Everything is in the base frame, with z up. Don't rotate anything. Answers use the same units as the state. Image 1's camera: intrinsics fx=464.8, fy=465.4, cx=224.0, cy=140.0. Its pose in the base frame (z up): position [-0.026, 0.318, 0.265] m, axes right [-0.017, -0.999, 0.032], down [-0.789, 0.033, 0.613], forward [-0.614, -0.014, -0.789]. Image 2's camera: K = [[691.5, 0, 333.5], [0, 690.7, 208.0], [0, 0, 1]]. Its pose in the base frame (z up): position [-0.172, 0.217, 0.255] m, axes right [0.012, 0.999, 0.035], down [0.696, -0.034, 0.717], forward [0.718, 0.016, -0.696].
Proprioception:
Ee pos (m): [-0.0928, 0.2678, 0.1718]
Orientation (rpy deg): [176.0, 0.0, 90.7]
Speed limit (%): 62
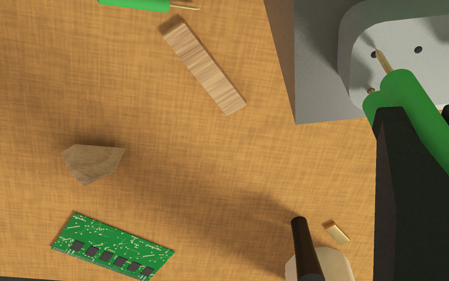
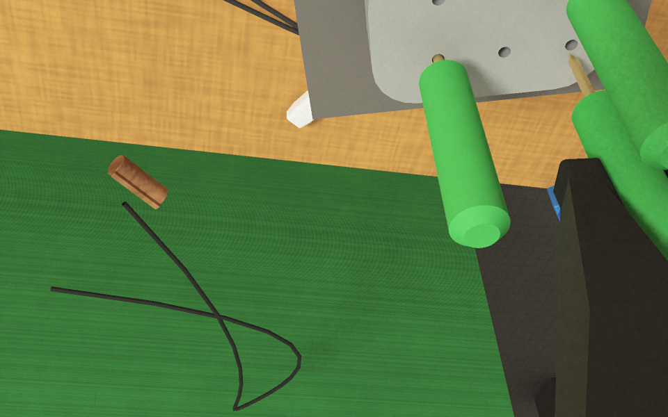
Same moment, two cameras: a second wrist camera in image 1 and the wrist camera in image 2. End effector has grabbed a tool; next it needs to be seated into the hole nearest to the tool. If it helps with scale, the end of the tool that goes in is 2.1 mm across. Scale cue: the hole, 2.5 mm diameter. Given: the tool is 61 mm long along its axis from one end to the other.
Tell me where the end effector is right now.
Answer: [-0.0928, 0.2678, 0.1718]

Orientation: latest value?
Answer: [176.0, 0.0, 90.7]

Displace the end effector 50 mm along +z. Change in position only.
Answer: [0.0000, 0.0000, 0.0500]
